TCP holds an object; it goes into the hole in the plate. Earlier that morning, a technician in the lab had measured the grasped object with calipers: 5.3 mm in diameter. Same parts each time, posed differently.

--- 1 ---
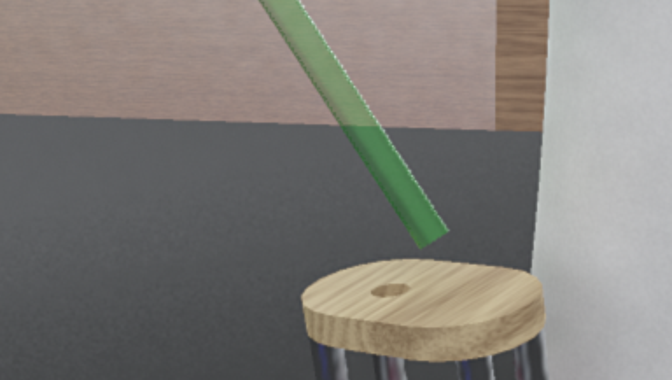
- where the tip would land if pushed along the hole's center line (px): [437, 266]

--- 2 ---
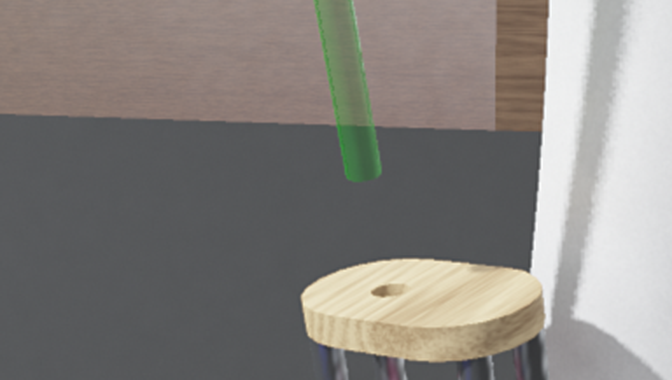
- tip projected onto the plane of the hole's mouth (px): [381, 291]

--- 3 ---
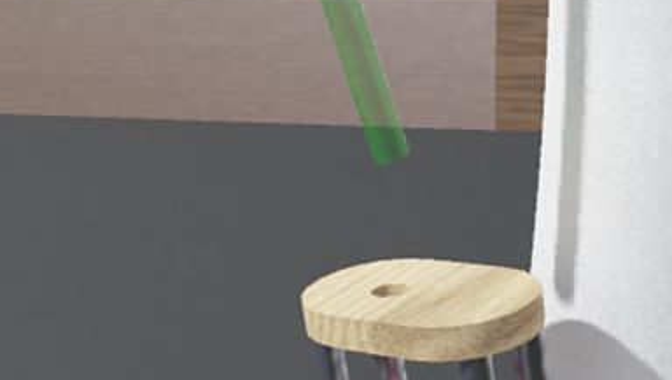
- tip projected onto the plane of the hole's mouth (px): [409, 285]

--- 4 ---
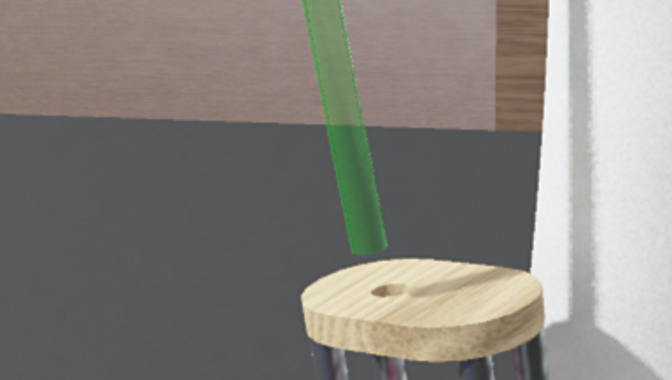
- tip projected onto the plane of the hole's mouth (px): [377, 303]

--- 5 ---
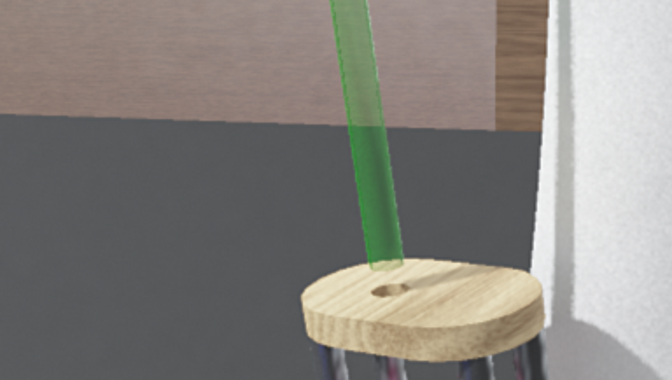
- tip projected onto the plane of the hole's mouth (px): [390, 290]

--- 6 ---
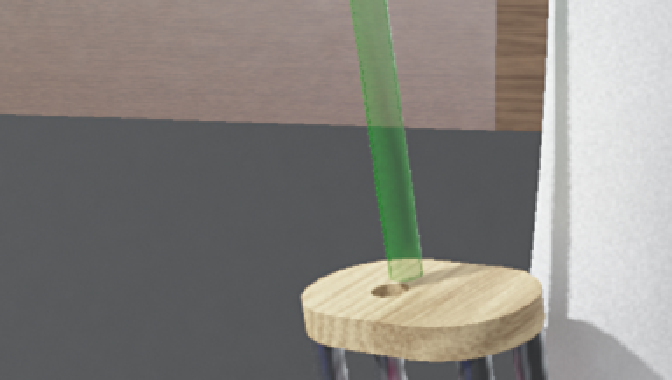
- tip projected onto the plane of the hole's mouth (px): [407, 283]

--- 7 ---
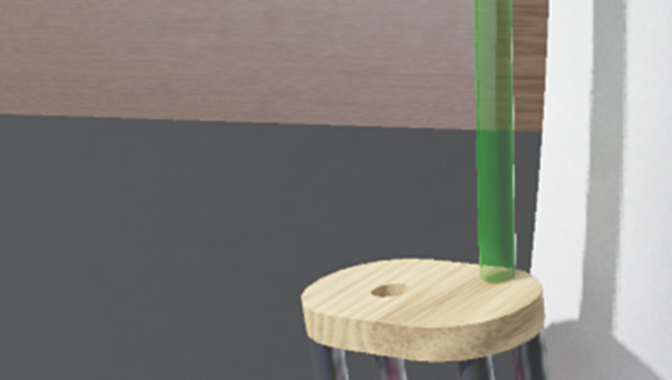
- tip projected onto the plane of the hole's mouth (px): [497, 278]

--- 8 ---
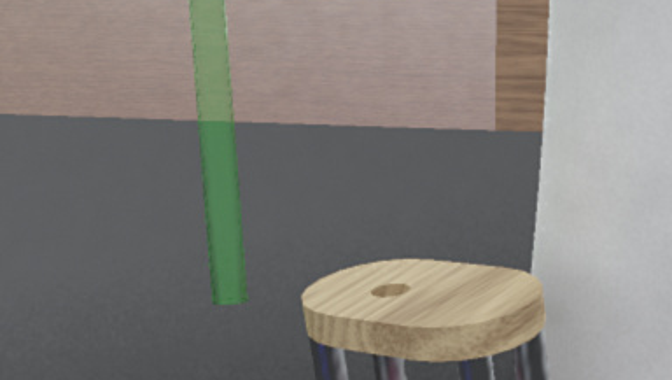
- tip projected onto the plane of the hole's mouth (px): [233, 319]
